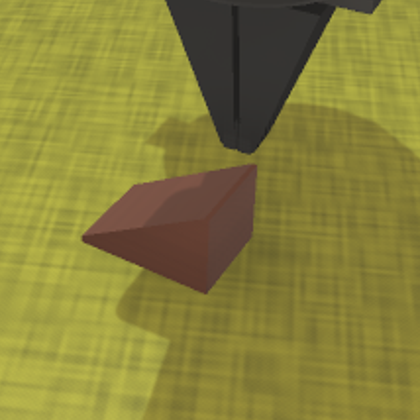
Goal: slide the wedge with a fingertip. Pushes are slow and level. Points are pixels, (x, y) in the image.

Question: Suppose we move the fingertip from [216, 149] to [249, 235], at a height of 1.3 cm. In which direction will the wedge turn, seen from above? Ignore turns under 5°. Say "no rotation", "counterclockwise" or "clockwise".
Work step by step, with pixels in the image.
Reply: In the image, it goes mostly down.
The center of mass is at [185, 222].
The push's line passes right of the center of mass.
Pushing down, right of the center of mass, turns it clockwise.
Answer: clockwise
